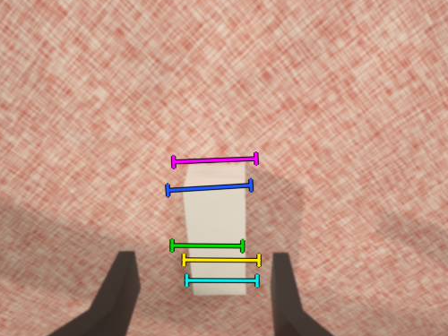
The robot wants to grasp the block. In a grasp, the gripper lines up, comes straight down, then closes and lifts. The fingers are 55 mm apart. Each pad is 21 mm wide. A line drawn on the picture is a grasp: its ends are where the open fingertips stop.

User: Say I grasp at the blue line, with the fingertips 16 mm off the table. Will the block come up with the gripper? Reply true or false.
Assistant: true
